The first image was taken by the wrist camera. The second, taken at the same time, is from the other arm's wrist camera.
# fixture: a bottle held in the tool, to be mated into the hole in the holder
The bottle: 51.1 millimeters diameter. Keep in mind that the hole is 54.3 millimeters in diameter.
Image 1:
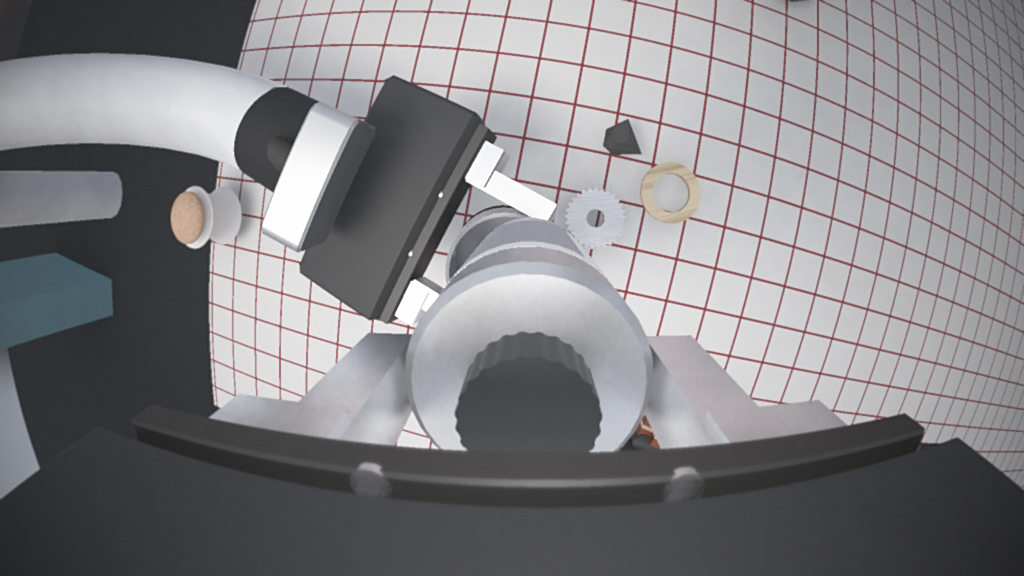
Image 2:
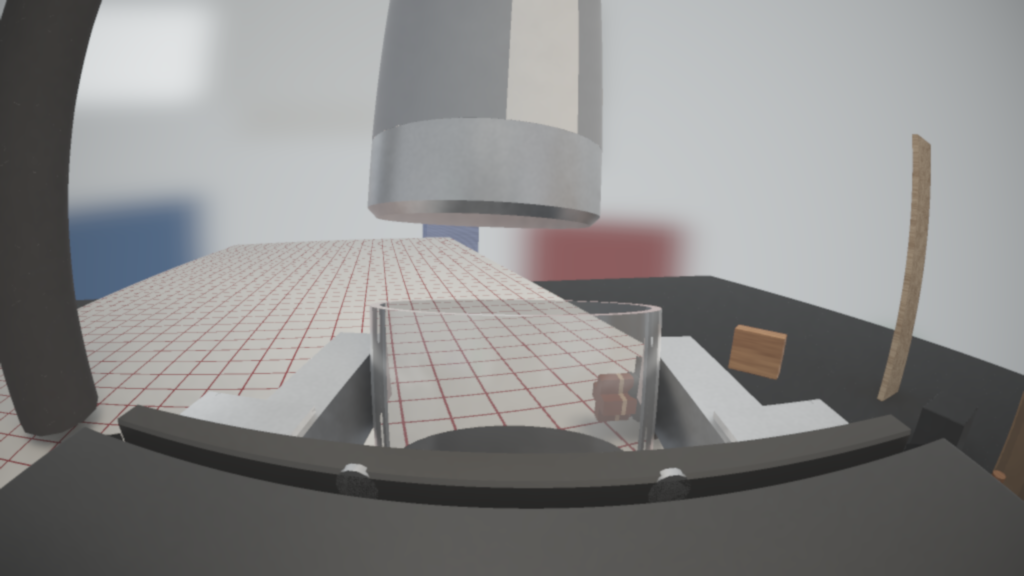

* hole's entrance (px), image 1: (505, 273)
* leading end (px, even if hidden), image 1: (530, 275)
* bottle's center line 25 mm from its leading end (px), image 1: (529, 289)
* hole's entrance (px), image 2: (515, 304)
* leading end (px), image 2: (483, 222)
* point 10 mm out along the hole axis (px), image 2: (516, 255)
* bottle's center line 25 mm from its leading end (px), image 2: (488, 113)
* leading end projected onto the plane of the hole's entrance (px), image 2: (482, 302)
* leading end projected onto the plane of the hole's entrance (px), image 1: (526, 267)

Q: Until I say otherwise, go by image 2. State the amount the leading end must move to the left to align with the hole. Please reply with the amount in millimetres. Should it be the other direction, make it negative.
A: -7.1

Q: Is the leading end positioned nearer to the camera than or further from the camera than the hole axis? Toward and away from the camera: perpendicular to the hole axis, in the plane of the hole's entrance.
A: further

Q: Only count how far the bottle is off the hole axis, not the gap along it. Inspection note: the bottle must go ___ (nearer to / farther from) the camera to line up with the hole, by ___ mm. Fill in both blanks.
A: Nearer to, 7.6 mm

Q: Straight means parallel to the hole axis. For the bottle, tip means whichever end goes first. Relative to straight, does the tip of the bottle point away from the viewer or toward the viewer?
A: away

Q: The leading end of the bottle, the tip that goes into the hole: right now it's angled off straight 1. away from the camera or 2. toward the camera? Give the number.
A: 1
